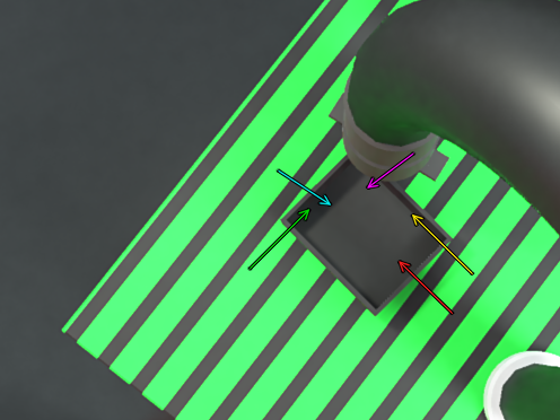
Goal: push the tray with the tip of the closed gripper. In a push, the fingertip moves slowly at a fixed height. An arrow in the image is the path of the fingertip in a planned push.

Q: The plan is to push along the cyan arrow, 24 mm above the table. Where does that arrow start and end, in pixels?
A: From (278, 170) to (329, 204)

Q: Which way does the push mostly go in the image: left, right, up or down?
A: right

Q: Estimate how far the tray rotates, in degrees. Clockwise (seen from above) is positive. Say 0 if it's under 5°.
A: 0
